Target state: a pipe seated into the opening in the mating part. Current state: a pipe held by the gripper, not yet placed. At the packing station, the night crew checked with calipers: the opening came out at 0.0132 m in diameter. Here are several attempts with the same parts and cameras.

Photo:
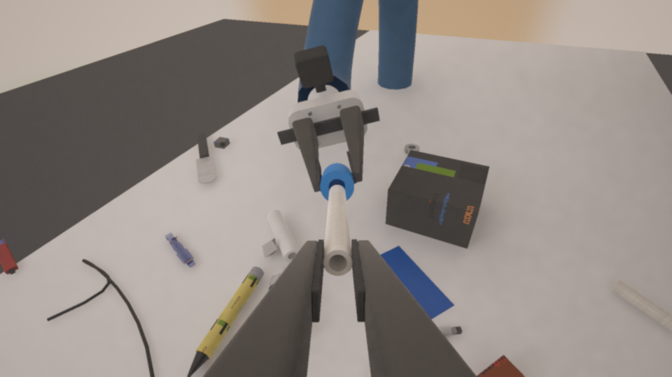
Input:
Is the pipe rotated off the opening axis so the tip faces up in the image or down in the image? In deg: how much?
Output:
0°
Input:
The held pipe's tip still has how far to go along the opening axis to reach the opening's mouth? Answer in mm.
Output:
Hard to tell from nearly end-on: roughly 4 to 31 mm. A side view would help.

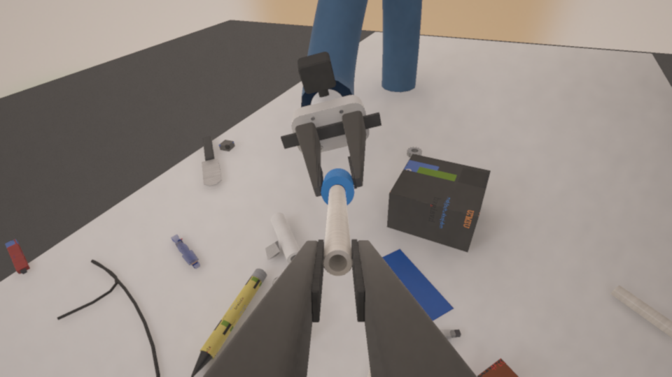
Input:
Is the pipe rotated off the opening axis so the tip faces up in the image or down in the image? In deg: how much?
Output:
0°
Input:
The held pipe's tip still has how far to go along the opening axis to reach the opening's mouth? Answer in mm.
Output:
Hard to tell from nearly end-on: roughly 9 to 36 mm. A side view would help.

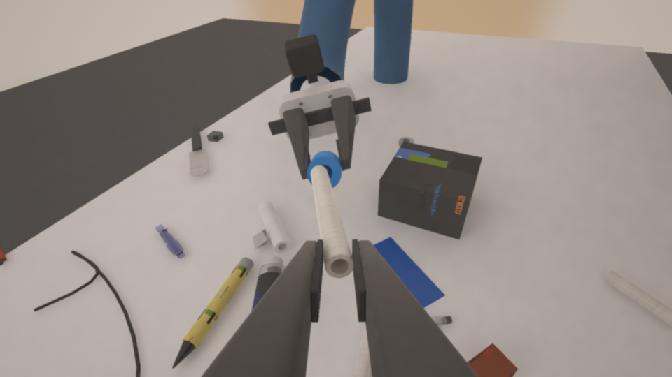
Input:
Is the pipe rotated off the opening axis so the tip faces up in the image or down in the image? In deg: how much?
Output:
Up, 8°
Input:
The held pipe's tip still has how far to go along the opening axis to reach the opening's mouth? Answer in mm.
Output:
Hard to tell from nearly end-on: roughly 5 to 32 mm. A side view would help.

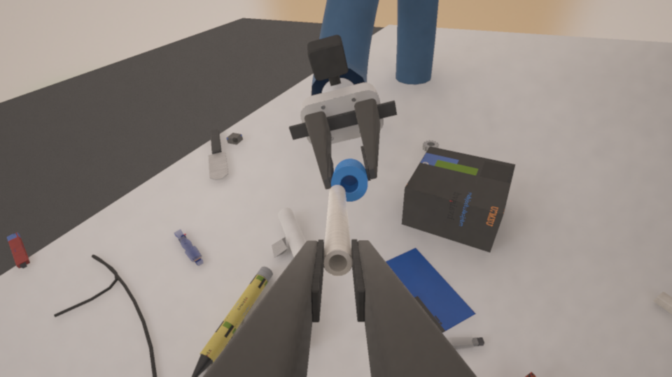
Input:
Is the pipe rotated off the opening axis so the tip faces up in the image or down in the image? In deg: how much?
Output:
0°
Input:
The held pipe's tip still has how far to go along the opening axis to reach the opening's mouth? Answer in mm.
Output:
Hard to tell from nearly end-on: roughly 0 to 12 mm. A side view would help.

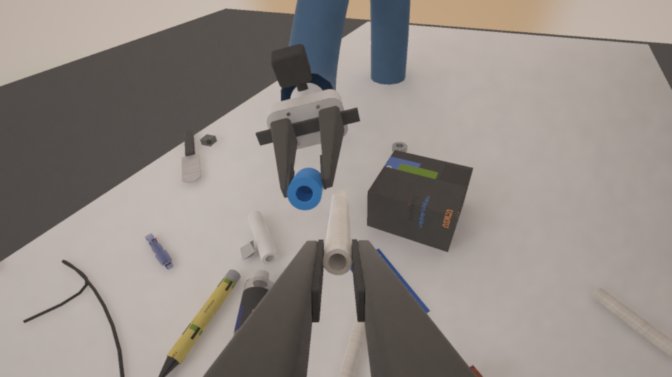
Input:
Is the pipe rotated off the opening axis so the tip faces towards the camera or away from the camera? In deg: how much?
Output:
Away, 3°
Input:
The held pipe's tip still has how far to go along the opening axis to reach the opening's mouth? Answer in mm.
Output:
Hard to tell at this size: roughly 0 to 24 mm. A closer look would help.
